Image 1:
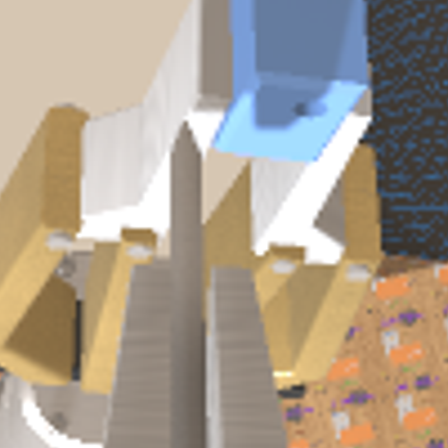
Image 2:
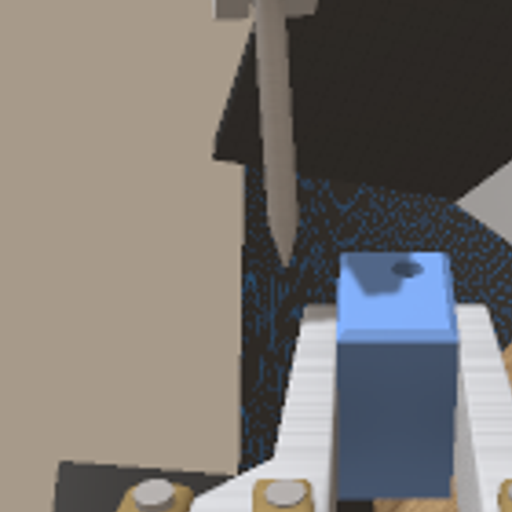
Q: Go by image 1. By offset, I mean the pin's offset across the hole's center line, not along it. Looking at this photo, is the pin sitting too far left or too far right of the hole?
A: It's sitting too far left.
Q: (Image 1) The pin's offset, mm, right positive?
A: -19 mm
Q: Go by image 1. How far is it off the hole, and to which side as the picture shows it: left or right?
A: 19 mm to the left
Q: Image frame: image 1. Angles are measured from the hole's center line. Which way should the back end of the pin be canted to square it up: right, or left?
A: It should be canted left.
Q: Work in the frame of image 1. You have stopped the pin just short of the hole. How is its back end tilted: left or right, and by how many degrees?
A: Right, 2°
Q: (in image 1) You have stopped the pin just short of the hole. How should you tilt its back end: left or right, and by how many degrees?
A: Left, 2°
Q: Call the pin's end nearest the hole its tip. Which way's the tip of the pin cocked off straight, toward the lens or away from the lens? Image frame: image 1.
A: Away
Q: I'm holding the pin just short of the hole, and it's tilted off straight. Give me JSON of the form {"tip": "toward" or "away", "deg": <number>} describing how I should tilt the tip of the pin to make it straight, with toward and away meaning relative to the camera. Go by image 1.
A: {"tip": "toward", "deg": 17}
